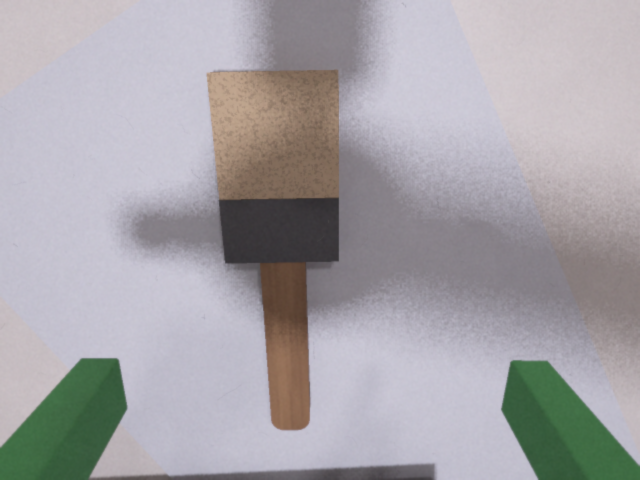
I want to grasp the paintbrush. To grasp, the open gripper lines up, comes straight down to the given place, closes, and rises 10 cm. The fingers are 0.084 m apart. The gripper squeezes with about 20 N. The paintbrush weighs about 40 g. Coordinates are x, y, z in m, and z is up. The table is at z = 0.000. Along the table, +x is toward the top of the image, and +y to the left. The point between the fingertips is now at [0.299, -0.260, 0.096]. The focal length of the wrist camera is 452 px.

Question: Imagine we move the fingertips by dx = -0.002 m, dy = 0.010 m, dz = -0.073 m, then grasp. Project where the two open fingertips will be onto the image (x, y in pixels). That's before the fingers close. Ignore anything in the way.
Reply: [175, 259] and [401, 261]

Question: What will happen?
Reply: The fingers miss it, and close on air.
